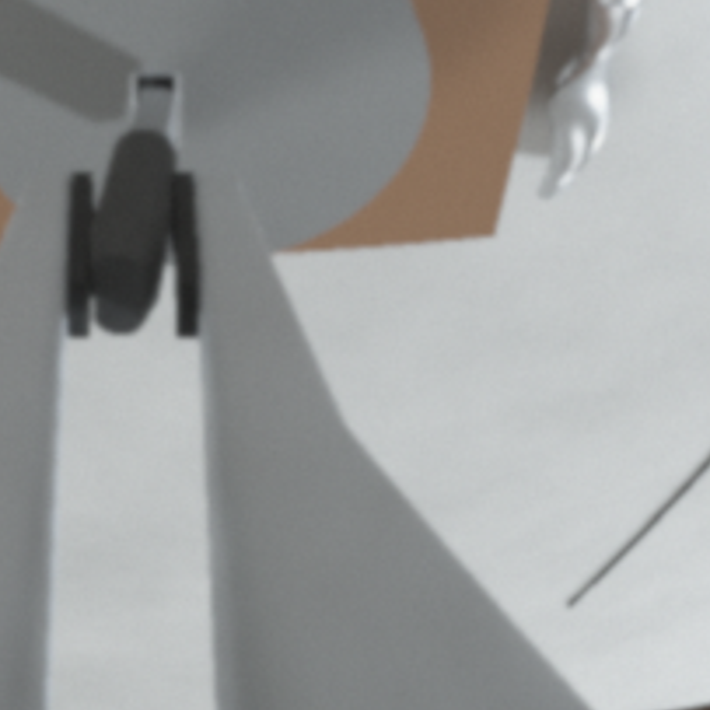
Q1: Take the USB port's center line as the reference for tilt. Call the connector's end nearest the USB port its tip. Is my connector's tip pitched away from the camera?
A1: Yes.
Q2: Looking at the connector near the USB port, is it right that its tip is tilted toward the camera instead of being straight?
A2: No
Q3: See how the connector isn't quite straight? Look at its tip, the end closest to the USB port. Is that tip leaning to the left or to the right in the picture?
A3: Right
